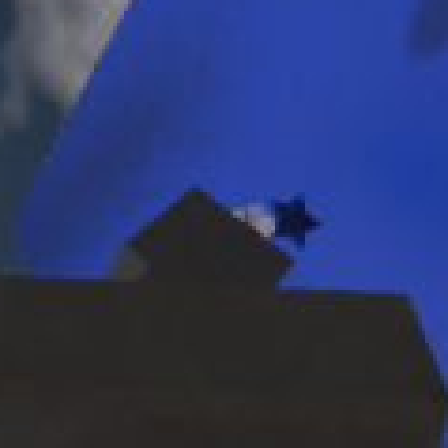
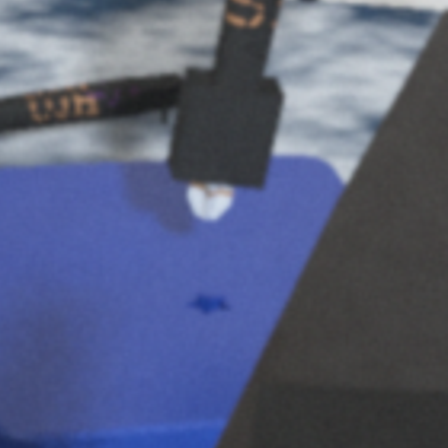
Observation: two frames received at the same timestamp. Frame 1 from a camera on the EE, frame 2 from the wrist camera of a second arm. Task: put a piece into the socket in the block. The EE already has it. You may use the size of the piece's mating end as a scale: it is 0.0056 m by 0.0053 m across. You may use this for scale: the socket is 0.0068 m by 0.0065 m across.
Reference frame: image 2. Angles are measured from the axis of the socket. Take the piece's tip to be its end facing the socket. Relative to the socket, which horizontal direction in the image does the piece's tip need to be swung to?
Right
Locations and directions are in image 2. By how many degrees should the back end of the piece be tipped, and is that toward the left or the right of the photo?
10.8°, toward the left.
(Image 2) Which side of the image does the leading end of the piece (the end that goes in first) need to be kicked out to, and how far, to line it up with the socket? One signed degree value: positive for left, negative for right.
-10.8°
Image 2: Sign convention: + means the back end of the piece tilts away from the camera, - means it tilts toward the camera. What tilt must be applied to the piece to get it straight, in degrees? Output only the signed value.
+4.5
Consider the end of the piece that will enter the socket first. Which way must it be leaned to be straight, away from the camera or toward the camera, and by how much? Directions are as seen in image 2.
Toward the camera, 4.5°
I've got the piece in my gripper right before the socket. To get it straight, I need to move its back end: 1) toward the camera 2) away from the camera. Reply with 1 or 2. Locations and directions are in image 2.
2
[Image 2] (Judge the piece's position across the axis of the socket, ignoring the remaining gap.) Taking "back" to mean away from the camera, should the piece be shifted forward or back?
forward
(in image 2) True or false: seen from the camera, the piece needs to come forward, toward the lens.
True
